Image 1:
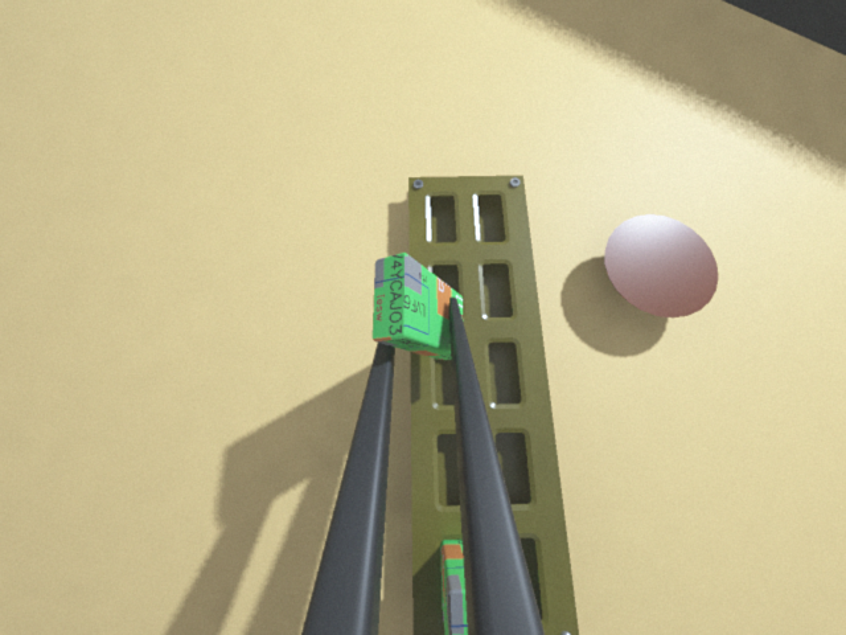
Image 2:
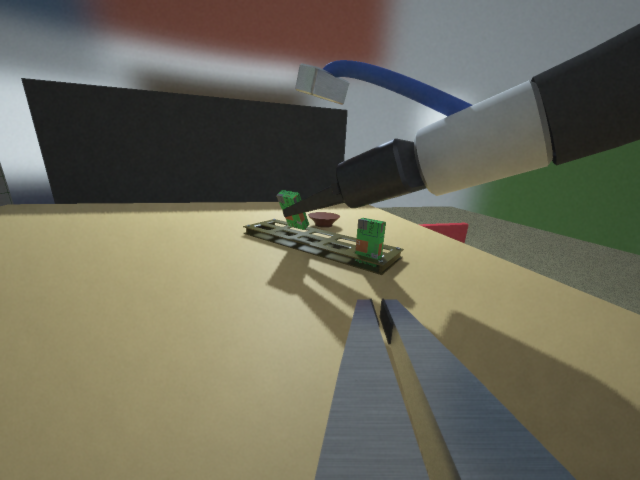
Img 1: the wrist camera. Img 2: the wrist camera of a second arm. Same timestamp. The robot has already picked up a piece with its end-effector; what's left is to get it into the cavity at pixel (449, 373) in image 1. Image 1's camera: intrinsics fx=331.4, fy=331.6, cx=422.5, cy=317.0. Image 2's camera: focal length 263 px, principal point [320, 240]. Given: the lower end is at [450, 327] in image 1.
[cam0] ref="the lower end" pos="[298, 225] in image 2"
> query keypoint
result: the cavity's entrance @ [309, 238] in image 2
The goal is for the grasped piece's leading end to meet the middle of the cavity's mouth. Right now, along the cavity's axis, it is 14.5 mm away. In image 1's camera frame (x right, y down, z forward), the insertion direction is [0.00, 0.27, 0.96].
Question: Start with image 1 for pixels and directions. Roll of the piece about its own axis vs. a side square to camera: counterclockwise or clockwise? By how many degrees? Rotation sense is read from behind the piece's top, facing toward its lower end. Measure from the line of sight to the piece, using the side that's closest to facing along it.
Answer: 31 deg counterclockwise
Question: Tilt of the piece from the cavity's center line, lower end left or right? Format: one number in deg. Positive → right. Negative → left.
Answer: 28
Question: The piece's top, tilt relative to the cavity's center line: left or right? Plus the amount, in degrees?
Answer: 28 deg left
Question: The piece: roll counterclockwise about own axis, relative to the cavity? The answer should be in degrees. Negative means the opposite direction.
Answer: -1
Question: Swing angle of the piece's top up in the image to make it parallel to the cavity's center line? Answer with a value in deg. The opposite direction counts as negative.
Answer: 1
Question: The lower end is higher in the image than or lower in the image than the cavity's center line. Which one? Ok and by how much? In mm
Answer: 18.7 mm higher
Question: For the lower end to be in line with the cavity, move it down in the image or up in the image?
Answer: Down
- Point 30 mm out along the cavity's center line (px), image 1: [455, 364]
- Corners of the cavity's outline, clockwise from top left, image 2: [297, 237], [304, 235], [322, 240], [315, 242]
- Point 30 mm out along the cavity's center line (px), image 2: [310, 216]
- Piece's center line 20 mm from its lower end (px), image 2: [294, 213]
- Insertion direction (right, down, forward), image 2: [-0.04, 0.95, 0.31]
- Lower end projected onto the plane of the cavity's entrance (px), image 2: [298, 236]
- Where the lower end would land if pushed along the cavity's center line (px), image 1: [447, 334]
